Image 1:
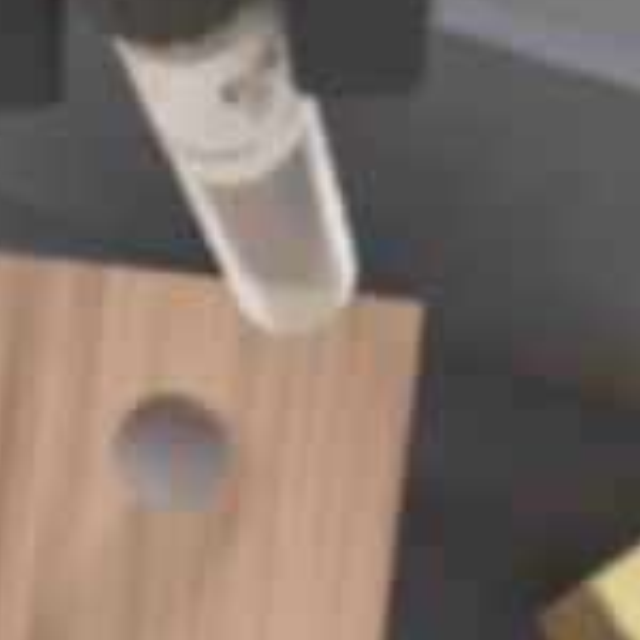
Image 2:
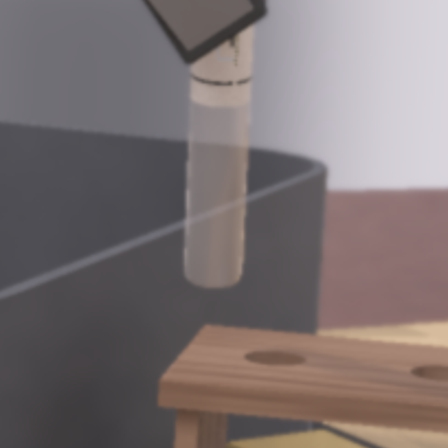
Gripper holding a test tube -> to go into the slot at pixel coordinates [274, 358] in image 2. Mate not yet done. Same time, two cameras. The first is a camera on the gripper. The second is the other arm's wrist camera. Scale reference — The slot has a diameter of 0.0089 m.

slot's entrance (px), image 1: (171, 452)
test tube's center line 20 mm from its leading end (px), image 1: (253, 160)
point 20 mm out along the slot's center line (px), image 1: (170, 376)
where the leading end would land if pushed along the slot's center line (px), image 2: (209, 340)
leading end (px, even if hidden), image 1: (295, 278)
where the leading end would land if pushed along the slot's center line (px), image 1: (287, 320)

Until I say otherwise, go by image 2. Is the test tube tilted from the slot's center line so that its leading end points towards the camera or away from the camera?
away

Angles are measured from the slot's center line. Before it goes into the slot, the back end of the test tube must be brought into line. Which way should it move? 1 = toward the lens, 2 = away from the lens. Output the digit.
2

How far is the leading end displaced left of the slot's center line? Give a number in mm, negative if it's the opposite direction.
9.6

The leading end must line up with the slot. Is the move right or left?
right
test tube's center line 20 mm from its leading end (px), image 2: (218, 148)
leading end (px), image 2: (212, 277)
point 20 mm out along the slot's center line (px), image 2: (283, 219)
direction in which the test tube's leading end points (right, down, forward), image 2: [-0.05, 0.95, 0.30]

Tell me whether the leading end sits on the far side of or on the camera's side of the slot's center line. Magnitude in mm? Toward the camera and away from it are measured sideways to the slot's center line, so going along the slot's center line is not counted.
9.0 mm to the far side
